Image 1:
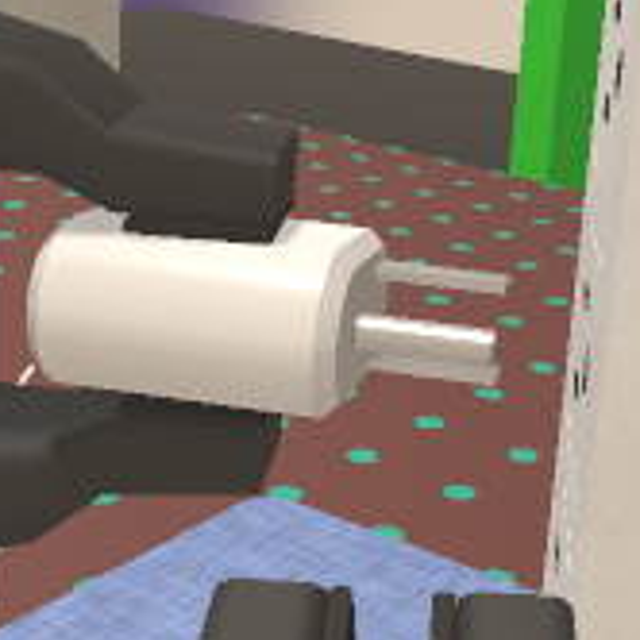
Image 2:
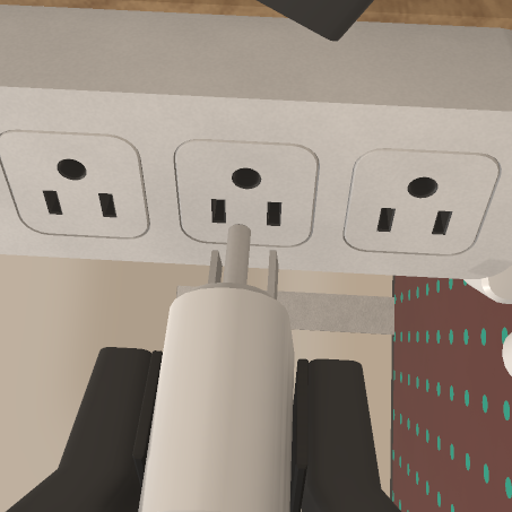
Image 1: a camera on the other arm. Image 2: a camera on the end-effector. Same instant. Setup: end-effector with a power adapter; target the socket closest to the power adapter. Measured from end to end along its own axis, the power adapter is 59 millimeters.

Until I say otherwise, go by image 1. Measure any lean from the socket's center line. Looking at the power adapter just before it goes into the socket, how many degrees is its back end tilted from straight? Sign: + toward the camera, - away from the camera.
-7°
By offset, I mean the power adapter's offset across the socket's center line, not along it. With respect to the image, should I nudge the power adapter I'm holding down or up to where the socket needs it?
down
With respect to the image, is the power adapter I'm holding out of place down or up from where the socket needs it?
up
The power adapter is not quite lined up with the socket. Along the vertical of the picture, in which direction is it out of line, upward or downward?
Upward
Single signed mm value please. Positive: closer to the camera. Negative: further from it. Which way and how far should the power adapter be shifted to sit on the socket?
3.1
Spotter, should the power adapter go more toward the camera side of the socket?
Yes
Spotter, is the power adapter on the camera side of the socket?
No
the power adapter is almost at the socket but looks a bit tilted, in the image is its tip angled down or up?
its tip is angled down.
